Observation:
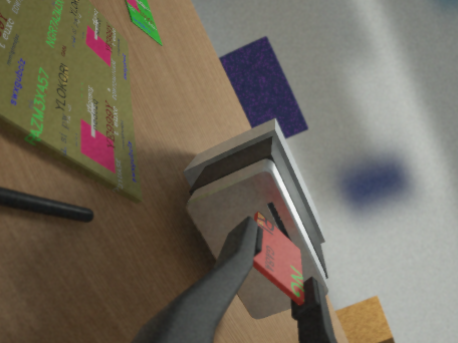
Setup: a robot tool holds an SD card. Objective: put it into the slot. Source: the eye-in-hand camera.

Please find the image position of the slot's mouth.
[281, 227]
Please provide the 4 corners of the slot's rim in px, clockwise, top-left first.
[266, 204], [272, 202], [295, 249], [290, 251]
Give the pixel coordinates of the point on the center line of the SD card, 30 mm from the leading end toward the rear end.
[277, 280]
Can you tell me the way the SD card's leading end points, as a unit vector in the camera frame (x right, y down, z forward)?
[0.01, -0.50, 0.87]
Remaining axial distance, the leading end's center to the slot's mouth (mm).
11.0 mm
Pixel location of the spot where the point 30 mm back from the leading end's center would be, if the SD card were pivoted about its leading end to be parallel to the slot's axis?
[278, 274]
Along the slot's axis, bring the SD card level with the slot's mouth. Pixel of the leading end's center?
[278, 220]
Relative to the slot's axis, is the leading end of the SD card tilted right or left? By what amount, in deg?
Right, 0.4°
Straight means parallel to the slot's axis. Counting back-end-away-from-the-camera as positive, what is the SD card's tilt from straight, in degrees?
4.3 degrees
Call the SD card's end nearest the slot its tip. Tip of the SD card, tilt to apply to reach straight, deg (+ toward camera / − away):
-4.3°
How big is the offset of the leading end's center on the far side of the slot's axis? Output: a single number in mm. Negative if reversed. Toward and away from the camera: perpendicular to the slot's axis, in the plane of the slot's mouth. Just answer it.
-3.3
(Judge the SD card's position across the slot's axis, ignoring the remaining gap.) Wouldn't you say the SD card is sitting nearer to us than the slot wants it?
Yes
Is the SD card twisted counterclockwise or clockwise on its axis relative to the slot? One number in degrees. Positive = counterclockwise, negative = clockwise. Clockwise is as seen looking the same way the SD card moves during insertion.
+18.4
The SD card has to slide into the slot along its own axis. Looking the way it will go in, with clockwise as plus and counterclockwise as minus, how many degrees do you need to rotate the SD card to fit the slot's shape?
+18.4°
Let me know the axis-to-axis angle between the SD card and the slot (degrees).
4.3°
